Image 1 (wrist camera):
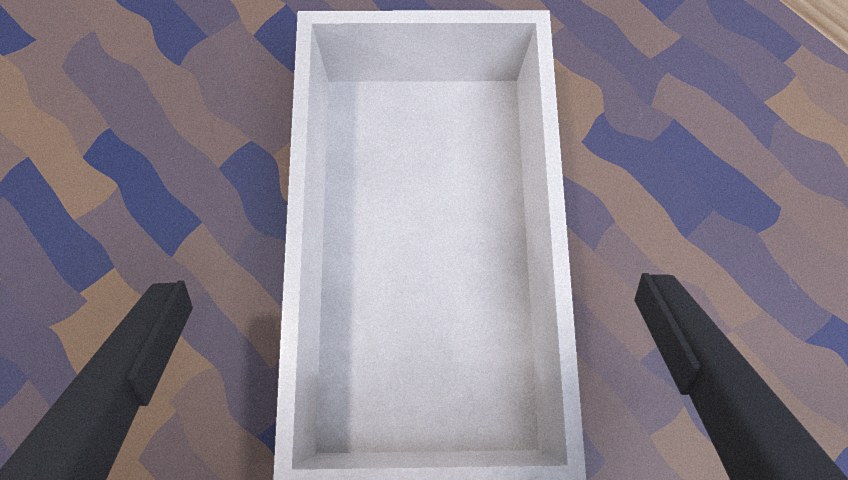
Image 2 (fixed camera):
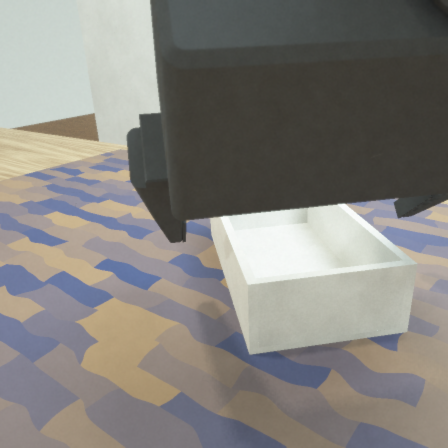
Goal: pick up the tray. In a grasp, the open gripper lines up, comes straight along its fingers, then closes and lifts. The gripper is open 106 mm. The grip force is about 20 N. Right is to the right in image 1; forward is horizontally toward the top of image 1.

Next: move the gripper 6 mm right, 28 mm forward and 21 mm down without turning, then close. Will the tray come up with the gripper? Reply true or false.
true
